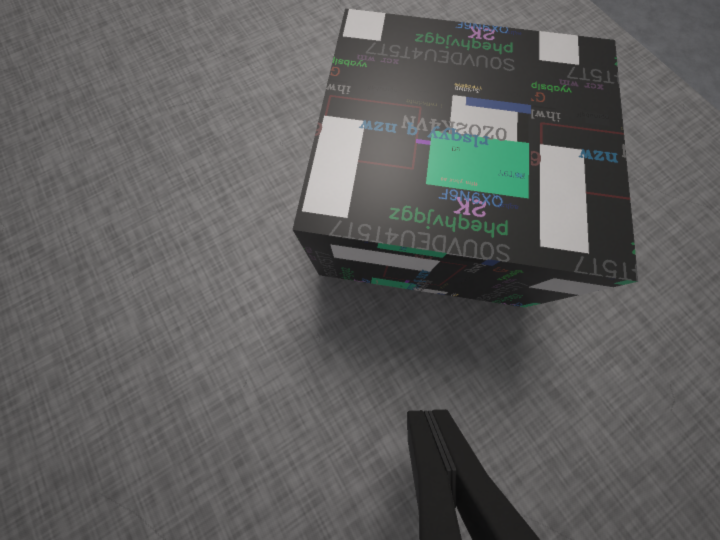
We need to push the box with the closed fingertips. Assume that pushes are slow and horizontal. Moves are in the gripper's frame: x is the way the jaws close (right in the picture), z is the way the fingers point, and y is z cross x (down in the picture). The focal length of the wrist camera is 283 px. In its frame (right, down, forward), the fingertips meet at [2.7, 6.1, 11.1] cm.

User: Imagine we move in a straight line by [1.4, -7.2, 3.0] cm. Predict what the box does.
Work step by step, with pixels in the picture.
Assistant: The push goes from [427, 425] to [441, 238].
In the picture, it goes mostly up.
The center of mass is at [445, 174].
The push's line passes through the center of mass.
Pushing up, through the center of mass, slides it with almost no turn.
Answer: It slides along with almost no turn.

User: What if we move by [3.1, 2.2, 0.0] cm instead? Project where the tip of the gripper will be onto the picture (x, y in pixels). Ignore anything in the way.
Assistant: [503, 472]

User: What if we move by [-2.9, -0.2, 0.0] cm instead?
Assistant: [353, 424]
